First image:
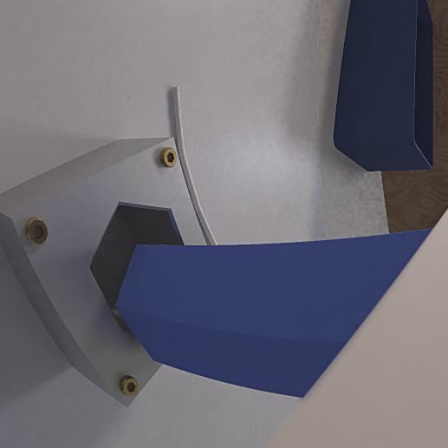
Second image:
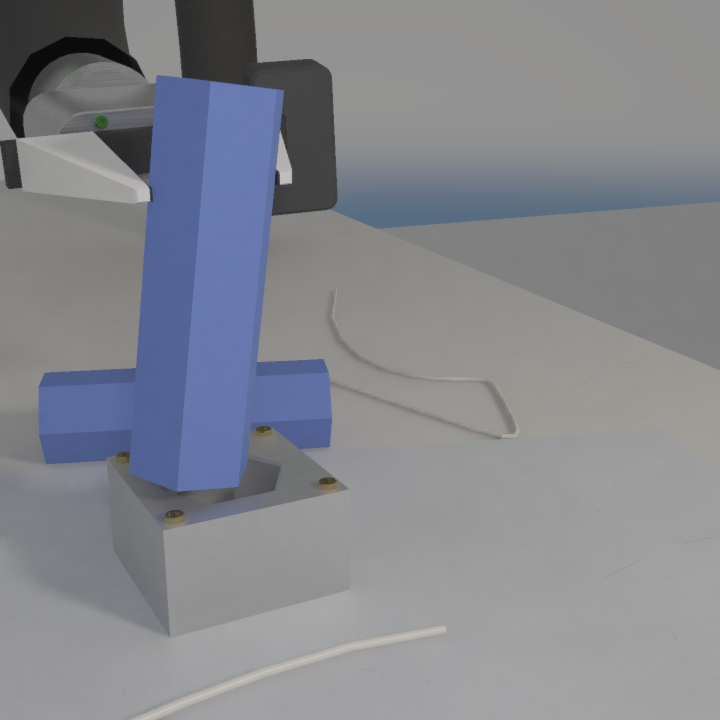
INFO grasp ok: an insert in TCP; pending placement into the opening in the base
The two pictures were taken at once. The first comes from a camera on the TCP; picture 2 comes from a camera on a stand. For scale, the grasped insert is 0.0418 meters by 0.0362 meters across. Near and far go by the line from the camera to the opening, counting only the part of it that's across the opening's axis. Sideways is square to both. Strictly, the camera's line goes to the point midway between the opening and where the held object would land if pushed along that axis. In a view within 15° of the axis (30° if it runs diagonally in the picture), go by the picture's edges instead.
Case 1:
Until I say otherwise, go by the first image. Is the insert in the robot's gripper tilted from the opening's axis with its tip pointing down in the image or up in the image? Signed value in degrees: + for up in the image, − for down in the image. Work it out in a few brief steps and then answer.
Tip at [167, 300]
50 mm back along its center line: [287, 313]
If it were straight, that would be at [296, 333]
The difference has a component of 18.4 px up in the image
At about 3.76 px/mm, that's 18.4 / 3.76 = 4.9 mm
Its rear end leans asin(4.9 / 50) = 6° that way, so its tip points down in the image
=> -6

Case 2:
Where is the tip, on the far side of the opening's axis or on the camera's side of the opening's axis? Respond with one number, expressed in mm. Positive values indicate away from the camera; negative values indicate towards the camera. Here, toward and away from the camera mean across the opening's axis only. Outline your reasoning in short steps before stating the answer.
The first image: tip at [167, 300], opening at [145, 267]
The second image: tip at [189, 469], opening at [222, 476]
Let g be the gap along the axis, d the offset away from the first image's camera, and s the offset downward in the first image
s ≈ 8.3 mm
In the first image it looks 9.0 mm out along the axis: 0.62 g + 0.79 d - 0.04 s = 9.0
In the second image it looks 3.0 mm out along the axis: 0.92 g - 0.35 d + 0.19 s = 3.0
Solving: g = 4.7 mm, d = 8.2 mm
=> 8.2

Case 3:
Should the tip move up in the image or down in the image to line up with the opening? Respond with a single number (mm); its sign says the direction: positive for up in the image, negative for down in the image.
8.3

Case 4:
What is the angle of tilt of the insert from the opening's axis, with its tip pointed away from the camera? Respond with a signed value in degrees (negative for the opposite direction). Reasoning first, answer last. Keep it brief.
If it were straight, the insert would be seen about 42° from end-on
It's seen about 37° from end-on
Its rear end leans 42 - 37 = 5° towards the camera, so its tip points away from the camera
=> 5
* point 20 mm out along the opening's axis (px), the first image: [185, 278]
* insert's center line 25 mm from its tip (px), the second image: [195, 398]
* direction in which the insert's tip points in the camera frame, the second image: [-0.12, 0.96, 0.24]
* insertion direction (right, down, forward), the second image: [0.00, 0.95, 0.30]
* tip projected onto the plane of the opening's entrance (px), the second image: [190, 481]
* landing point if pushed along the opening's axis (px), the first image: [159, 297]

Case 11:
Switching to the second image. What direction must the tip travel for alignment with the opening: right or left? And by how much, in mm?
11.2 mm right
